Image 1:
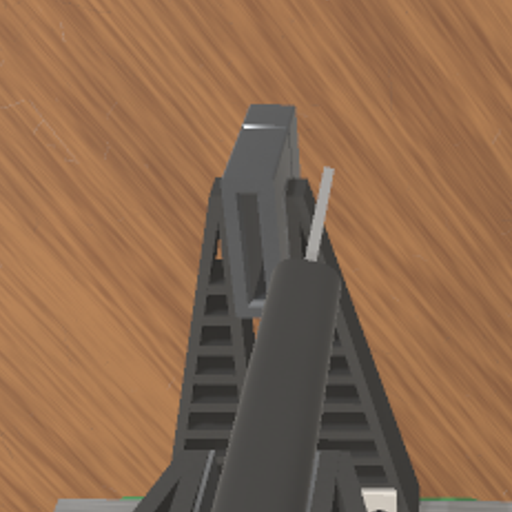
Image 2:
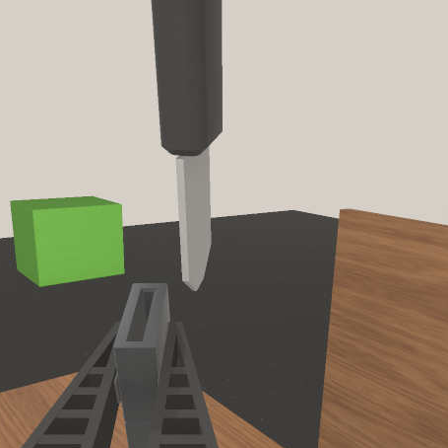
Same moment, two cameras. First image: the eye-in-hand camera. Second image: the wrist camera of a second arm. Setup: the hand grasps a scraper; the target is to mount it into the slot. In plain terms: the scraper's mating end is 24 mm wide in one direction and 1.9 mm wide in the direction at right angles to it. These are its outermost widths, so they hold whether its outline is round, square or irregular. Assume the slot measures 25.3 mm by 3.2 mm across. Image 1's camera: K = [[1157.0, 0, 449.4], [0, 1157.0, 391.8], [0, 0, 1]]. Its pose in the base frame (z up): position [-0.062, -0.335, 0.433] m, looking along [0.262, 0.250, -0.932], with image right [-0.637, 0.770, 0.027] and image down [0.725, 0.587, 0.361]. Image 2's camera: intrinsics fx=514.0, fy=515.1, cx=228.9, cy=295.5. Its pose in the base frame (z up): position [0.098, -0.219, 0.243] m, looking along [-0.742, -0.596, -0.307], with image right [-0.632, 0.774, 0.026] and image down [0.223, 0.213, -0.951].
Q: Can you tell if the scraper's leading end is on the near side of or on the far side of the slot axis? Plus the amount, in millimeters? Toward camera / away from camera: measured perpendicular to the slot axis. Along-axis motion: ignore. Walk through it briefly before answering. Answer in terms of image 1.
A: Image 1: tip at [322, 204], slot at [254, 251]
Image 2: tip at [198, 284], slot at [142, 312]
Let g be the gap along the axis, d the offset away from image 1's camera, and s the offset to the right in image 1
s ≈ 11.3 mm
In image 1 it looks -13.1 mm out along the axis: 0.49 g + 0.87 d - 0.04 s = -13.1
In image 2 it looks 6.5 mm out along the axis: 0.84 g - 0.48 d - 0.26 s = 6.5
Solving: g = 2.2 mm, d = -15.8 mm
So: 15.8 mm to the near side

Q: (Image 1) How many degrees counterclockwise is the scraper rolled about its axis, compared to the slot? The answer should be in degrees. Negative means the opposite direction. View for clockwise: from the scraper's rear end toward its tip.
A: -13

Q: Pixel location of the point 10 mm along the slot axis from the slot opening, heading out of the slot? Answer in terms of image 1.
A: [247, 274]

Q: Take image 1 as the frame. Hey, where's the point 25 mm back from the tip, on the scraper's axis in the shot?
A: [310, 264]

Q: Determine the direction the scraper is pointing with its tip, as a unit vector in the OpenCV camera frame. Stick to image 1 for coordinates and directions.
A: [0.00, -0.58, 0.82]

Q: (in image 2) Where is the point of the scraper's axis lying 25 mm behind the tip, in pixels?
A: [195, 206]

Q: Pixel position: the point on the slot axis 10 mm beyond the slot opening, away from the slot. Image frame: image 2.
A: [139, 282]

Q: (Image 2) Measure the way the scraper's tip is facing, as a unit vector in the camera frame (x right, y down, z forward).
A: [0.00, 0.85, 0.53]

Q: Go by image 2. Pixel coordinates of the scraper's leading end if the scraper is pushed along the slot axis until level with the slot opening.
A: [198, 290]

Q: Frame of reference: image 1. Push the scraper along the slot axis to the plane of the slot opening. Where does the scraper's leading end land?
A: [323, 199]

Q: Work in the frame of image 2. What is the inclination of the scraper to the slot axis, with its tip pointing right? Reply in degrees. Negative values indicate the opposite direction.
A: 0

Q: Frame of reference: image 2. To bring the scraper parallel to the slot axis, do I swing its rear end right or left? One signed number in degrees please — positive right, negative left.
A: 0

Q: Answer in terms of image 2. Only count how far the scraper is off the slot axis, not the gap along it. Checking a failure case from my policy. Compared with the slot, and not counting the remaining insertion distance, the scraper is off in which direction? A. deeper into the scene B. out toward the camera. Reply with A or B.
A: A

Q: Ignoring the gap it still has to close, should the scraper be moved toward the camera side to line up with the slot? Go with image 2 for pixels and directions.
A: Yes
